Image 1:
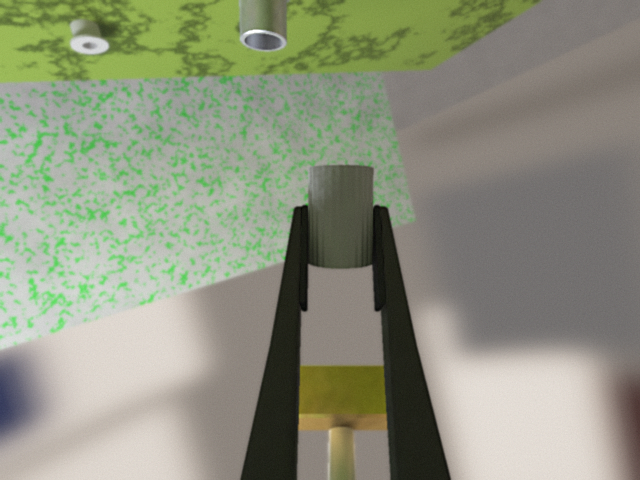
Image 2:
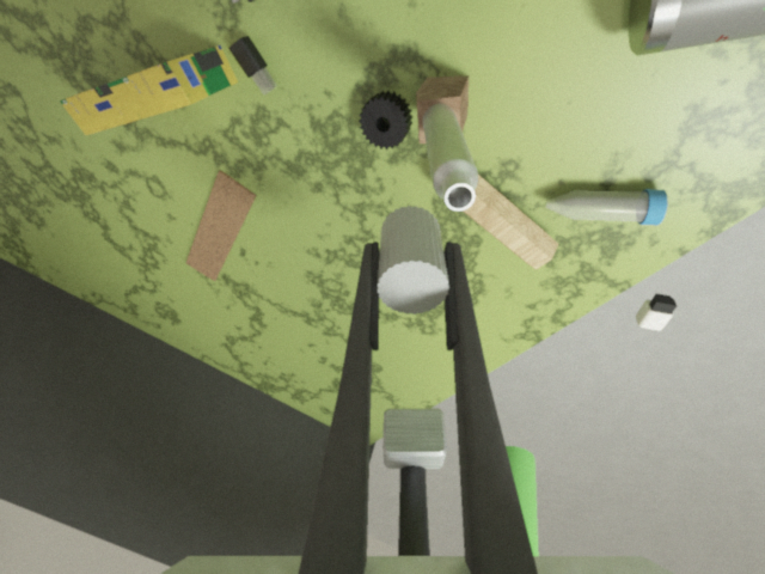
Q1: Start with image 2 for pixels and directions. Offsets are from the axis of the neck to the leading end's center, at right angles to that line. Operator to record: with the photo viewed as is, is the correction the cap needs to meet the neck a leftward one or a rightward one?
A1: Rightward
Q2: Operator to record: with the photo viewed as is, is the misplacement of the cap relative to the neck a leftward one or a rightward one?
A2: Leftward
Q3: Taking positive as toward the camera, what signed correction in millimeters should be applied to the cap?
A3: -10 mm
